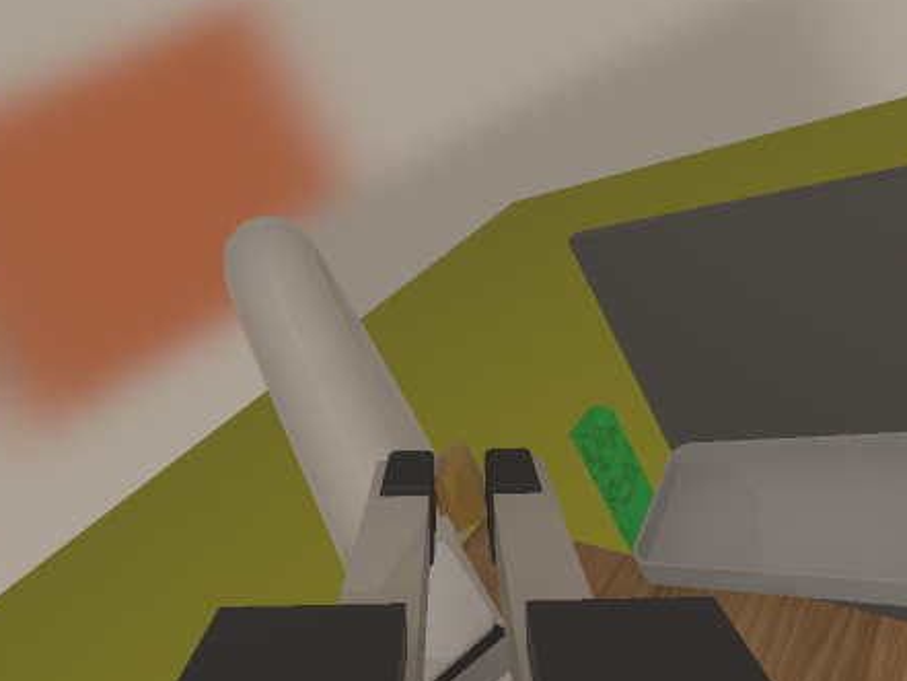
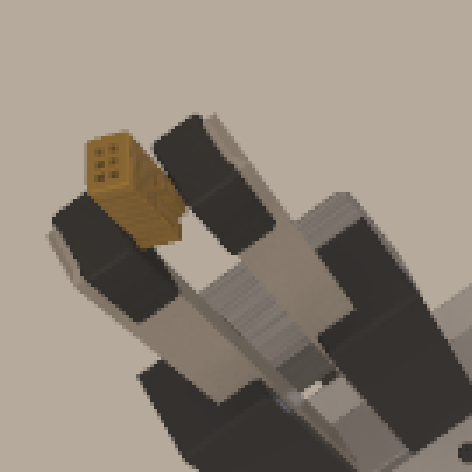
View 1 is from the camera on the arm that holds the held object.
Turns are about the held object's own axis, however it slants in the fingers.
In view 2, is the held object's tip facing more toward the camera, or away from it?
toward
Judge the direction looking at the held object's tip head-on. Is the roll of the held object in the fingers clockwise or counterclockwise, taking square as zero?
clockwise
